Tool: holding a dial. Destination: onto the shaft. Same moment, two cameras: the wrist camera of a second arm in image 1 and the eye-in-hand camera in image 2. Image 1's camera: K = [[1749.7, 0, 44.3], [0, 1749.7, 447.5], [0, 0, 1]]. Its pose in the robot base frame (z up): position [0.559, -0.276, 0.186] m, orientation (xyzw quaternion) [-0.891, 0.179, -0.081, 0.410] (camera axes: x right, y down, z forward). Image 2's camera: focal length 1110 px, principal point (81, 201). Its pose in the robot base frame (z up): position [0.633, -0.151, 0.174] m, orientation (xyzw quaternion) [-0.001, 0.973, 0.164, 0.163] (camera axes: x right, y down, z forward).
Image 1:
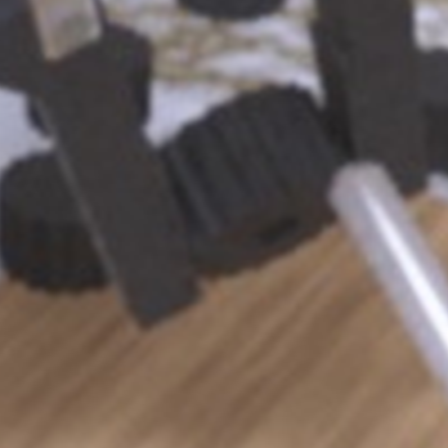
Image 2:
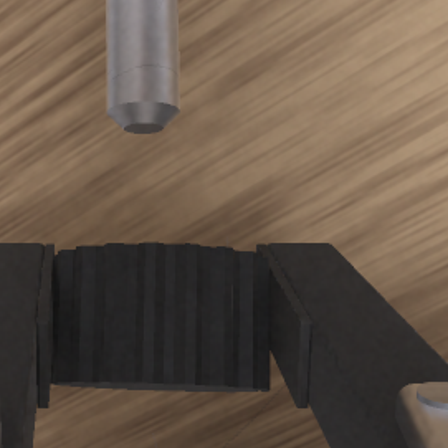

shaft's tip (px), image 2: (143, 128)
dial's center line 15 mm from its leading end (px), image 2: (158, 382)
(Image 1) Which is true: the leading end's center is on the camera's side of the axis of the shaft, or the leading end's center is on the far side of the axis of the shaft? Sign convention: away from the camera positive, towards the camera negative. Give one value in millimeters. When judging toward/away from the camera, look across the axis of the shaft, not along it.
31.1
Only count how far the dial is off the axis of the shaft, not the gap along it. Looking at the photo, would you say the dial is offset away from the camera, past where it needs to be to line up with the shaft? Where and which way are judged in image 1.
Yes
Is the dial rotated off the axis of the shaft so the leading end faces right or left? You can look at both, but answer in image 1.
left
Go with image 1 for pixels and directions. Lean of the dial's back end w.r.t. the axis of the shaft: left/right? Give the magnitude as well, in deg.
right, 2°
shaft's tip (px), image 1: (348, 171)
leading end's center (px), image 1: (276, 230)
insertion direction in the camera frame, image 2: [0.00, -0.98, 0.21]
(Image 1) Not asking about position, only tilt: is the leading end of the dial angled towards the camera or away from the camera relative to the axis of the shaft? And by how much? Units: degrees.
towards, 1°
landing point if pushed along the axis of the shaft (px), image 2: (160, 201)
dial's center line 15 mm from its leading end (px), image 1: (229, 141)
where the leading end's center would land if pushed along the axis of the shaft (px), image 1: (302, 275)
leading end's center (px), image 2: (161, 259)
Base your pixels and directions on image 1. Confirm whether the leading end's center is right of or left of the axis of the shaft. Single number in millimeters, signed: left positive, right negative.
11.6
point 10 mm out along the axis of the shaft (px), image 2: (144, 230)
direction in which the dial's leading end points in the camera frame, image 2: [0.03, -0.98, 0.20]
